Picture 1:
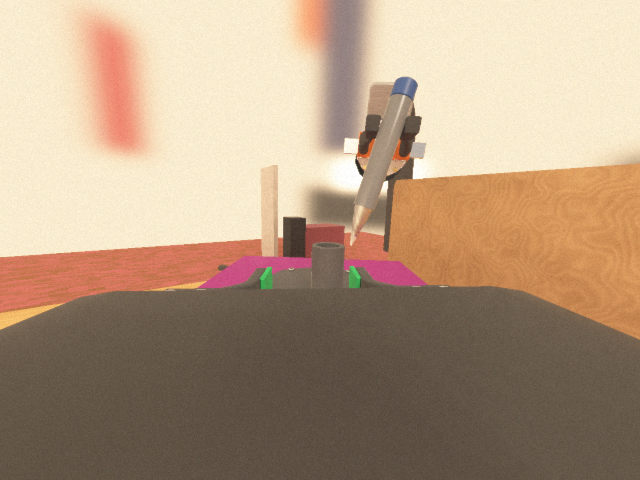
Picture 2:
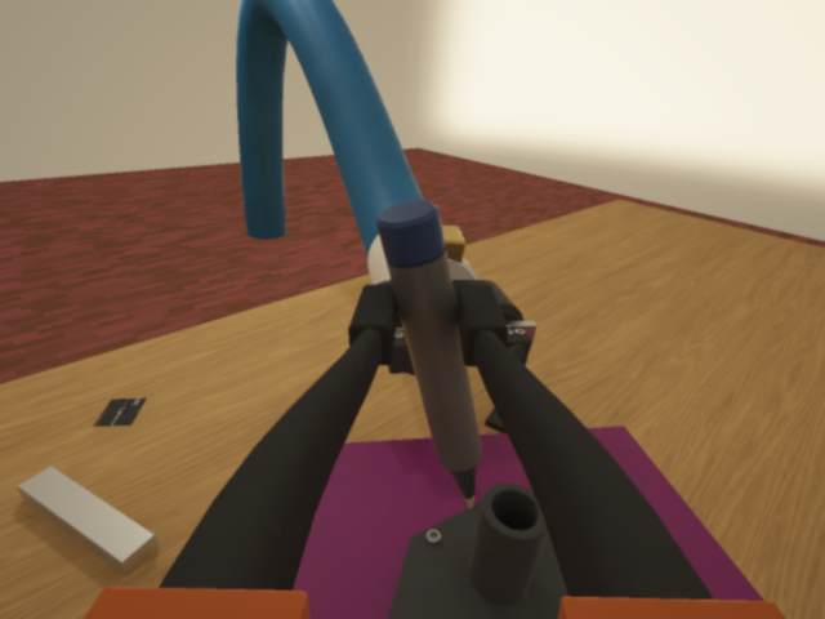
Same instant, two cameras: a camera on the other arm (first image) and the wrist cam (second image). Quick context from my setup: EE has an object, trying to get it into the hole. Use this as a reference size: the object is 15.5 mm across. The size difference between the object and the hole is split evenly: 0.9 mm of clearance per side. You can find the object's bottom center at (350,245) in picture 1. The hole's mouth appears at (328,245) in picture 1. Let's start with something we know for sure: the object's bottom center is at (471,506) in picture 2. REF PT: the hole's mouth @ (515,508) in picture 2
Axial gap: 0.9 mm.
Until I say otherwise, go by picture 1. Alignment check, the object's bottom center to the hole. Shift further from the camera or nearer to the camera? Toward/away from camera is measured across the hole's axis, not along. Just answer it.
further

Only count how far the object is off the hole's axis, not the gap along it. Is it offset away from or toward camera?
Toward

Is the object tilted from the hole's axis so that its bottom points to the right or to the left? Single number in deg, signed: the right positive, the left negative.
-15.7

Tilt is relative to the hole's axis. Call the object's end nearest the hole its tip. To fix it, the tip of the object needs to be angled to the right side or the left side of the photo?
It needs to be angled to the right side.

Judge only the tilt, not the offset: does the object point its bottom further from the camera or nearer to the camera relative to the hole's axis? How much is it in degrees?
nearer, 2.5°

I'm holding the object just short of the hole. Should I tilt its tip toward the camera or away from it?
Away from the camera.

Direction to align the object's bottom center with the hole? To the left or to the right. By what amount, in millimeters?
left, 17 mm

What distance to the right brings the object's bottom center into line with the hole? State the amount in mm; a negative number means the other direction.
-17
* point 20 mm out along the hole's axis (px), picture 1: (329,218)
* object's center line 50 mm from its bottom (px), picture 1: (373,178)
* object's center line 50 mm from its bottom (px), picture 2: (449,407)
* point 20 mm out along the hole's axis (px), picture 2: (524,469)
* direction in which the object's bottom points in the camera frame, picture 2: [0.20, 0.83, 0.51]
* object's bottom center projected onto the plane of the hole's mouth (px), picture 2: (470,507)
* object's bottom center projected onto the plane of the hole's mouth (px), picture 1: (350,246)

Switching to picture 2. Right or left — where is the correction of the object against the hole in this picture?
Right

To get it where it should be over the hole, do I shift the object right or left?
right
